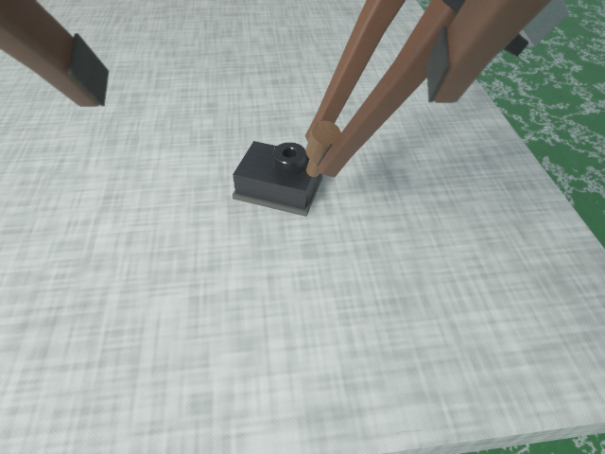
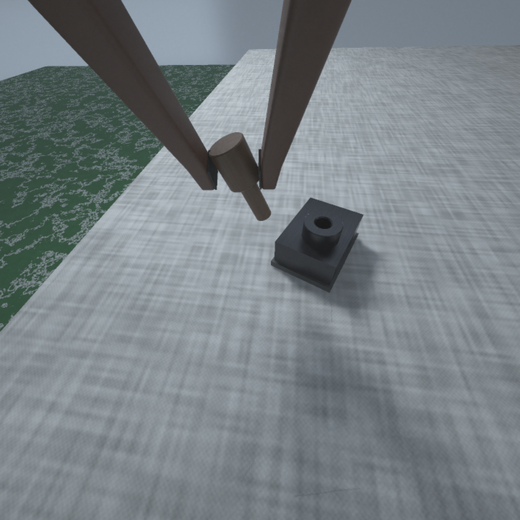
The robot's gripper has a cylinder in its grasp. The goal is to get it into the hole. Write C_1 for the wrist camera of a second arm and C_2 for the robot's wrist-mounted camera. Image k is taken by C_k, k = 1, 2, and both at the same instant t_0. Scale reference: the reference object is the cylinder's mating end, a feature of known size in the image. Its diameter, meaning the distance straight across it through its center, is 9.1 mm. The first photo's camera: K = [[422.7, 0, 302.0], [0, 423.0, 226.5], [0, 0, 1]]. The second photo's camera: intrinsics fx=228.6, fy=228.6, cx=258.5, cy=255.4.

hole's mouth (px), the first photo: (289, 152)
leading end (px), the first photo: (313, 170)
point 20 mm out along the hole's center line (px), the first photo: (289, 128)
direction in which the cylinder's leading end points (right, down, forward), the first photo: [-0.14, 0.35, 0.92]
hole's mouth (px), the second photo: (323, 222)
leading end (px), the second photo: (263, 215)
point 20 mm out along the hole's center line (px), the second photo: (330, 195)
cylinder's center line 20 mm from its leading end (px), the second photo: (248, 186)
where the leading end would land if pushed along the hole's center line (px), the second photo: (264, 231)
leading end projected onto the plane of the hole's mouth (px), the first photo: (312, 184)
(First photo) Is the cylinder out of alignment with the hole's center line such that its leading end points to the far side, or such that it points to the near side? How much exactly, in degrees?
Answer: 20.1 degrees to the far side
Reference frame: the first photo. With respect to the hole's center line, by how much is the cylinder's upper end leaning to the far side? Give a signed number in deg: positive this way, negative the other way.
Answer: -20.1
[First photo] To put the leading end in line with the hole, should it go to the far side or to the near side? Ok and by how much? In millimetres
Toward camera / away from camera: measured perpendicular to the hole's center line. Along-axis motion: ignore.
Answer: 33.5 mm to the far side
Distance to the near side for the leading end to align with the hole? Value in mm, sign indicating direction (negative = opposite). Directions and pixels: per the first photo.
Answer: -33.5
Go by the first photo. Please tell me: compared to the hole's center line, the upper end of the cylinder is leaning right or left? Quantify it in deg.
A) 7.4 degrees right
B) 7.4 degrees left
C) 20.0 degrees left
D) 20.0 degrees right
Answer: A
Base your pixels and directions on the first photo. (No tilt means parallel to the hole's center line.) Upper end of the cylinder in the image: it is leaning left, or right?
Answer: right
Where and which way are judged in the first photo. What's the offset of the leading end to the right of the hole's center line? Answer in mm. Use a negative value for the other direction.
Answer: +16.3
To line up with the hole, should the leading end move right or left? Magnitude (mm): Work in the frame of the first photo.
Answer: 16.3 mm left
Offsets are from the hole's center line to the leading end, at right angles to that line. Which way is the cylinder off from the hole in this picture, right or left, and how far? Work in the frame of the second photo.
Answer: Left, 35.0 mm
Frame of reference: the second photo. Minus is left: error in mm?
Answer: -35.0 mm
